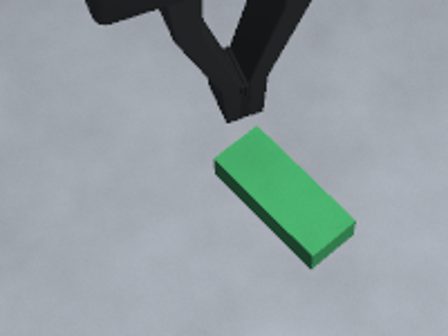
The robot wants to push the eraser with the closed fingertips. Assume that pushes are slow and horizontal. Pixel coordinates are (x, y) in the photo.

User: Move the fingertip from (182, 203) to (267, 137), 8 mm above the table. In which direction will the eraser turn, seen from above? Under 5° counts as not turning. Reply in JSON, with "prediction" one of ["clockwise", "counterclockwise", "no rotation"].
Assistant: {"prediction": "clockwise"}
